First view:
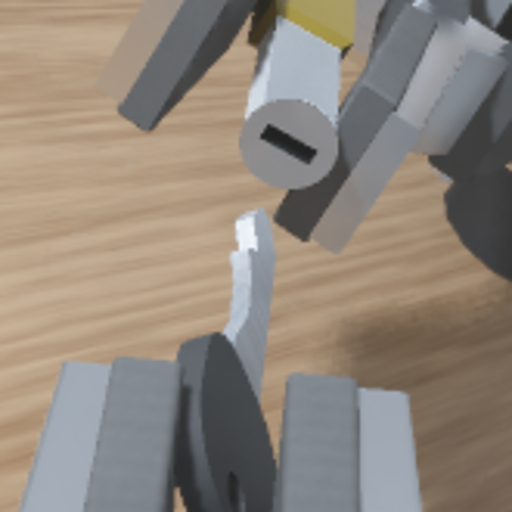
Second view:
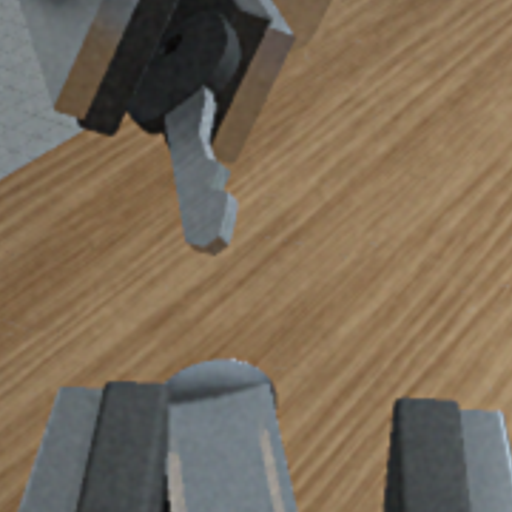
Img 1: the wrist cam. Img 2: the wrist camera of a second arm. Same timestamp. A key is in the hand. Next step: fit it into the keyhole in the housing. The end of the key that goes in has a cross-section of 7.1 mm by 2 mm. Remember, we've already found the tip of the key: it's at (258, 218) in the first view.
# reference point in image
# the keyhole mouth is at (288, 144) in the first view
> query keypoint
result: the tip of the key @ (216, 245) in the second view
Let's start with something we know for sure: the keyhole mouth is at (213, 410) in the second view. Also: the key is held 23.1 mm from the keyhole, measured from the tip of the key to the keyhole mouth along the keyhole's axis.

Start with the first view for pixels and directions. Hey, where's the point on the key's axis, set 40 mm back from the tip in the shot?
(225, 465)

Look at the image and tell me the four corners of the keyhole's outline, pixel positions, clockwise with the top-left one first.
(268, 123), (318, 150), (309, 165), (259, 137)

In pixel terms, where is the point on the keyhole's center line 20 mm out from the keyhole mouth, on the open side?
(279, 226)

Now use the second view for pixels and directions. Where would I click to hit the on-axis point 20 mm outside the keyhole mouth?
(191, 276)

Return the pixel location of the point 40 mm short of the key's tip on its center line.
(180, 66)

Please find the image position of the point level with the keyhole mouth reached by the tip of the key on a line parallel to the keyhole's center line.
(246, 396)

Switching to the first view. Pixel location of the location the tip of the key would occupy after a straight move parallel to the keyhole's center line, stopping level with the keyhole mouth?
(272, 123)

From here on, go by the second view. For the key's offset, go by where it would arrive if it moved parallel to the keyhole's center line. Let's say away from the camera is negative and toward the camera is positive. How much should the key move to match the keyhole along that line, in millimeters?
-0.9 mm

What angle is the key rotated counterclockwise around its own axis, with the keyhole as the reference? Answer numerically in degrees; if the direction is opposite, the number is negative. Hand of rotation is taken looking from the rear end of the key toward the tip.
-40

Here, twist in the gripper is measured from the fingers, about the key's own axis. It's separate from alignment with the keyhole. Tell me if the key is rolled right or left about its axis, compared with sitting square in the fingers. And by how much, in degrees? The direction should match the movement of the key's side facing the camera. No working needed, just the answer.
Right, 25°

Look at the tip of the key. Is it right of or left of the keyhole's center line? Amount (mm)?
Right, 3.5 mm

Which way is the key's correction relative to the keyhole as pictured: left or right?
Left
